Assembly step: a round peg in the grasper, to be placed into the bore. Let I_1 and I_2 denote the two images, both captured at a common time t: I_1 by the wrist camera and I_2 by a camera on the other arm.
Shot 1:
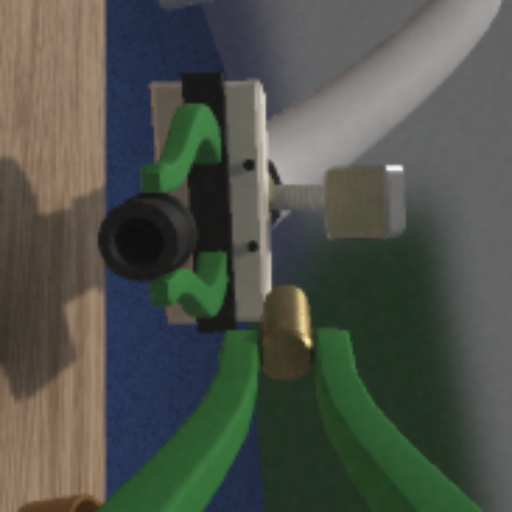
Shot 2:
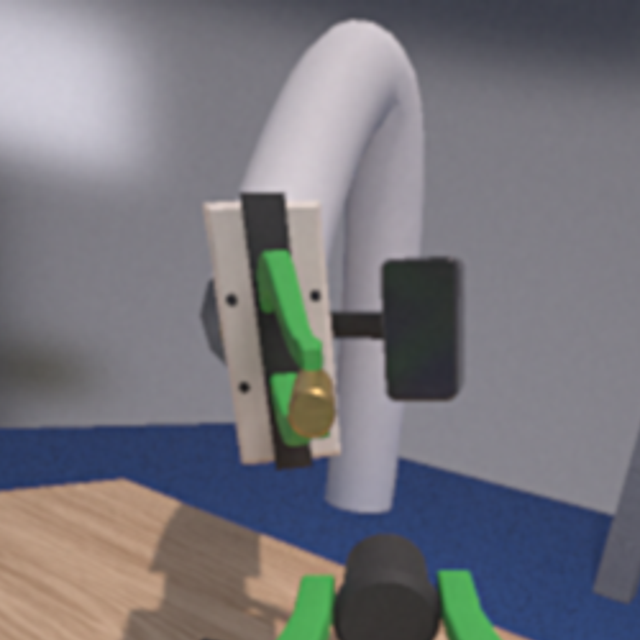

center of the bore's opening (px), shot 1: x=138, y=242
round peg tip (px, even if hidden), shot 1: x=285, y=305
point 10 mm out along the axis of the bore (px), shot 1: x=128, y=247
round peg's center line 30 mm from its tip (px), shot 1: x=286, y=348
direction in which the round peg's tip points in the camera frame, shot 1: [-0.02, -0.32, 0.95]
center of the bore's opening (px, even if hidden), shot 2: x=385, y=571
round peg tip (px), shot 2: x=311, y=414
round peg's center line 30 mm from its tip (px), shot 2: x=313, y=389
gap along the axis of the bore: 6.7 mm
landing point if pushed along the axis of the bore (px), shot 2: x=308, y=421
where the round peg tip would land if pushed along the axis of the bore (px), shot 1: x=286, y=300
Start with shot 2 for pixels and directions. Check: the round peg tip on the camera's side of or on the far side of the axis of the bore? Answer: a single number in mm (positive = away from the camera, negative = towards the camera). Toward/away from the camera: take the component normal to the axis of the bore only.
-31.5
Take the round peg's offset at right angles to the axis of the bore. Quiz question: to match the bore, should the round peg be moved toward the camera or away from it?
Away from it
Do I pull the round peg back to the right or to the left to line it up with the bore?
right
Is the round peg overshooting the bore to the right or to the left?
left
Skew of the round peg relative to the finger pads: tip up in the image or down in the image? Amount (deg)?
0.0°
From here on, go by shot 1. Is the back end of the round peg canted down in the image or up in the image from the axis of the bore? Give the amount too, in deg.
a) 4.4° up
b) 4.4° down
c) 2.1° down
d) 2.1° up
b
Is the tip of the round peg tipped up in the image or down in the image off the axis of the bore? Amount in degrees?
up, 4.4°
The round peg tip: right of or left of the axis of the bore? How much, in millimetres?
right, 34.7 mm
